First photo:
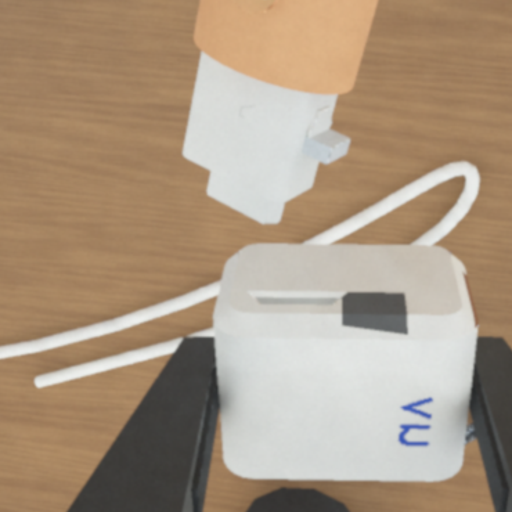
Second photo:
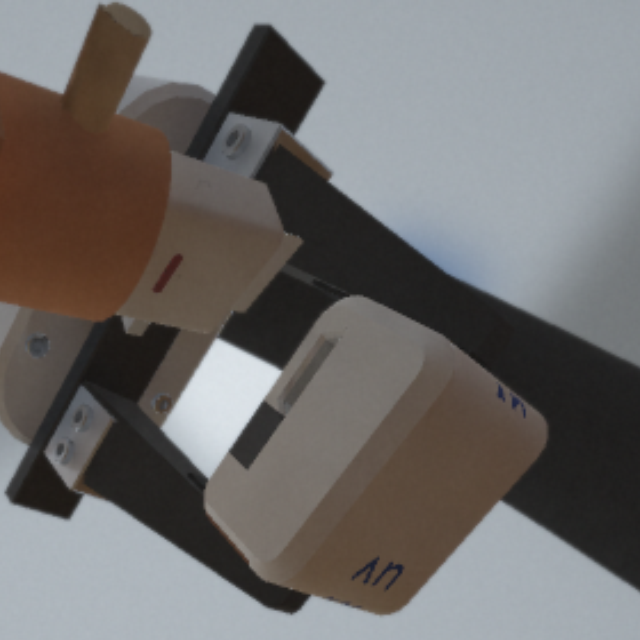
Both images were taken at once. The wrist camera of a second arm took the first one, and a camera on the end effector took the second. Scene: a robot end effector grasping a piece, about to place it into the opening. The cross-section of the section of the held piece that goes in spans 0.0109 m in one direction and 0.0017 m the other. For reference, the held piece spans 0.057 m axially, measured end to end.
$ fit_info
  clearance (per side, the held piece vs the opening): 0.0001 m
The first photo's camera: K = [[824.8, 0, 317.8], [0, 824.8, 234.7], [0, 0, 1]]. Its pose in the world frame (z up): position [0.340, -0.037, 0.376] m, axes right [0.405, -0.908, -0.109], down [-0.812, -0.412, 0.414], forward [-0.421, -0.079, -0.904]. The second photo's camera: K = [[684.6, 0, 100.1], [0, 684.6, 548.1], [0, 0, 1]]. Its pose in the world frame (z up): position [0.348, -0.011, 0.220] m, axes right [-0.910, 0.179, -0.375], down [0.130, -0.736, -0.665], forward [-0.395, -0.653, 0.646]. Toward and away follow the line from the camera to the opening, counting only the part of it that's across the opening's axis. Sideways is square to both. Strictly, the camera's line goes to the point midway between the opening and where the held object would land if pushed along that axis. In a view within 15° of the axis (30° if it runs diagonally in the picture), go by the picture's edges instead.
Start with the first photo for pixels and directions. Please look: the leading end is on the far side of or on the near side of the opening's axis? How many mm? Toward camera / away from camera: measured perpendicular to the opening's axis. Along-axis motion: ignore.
0.6 mm to the far side
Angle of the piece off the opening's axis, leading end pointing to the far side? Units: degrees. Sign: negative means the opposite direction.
2
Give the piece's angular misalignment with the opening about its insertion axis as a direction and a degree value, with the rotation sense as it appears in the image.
clockwise 29 deg
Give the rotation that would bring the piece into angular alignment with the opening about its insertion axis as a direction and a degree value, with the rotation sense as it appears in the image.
anticlockwise 29 deg
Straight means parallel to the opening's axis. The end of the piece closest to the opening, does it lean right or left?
It leans left.
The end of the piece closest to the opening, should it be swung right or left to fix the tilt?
It should be swung right.
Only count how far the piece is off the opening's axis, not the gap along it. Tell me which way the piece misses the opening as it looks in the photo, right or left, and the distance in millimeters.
Left, 7.0 millimeters
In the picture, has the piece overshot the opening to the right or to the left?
It has overshot to the left.
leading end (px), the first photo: (238, 207)
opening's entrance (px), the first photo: (296, 297)
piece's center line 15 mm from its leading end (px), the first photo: (265, 94)
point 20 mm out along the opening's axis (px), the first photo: (294, 157)
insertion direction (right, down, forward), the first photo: [0.00, 0.88, 0.48]
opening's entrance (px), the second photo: (305, 371)
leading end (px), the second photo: (270, 272)
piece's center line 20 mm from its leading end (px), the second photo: (113, 229)
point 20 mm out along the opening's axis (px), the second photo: (194, 304)
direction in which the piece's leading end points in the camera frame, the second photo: [0.89, 0.03, 0.45]
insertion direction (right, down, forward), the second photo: [0.79, 0.22, 0.57]
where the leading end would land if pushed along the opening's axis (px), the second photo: (340, 321)
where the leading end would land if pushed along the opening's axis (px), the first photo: (243, 297)
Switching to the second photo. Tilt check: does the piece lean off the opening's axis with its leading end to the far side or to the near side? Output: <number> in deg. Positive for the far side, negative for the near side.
0
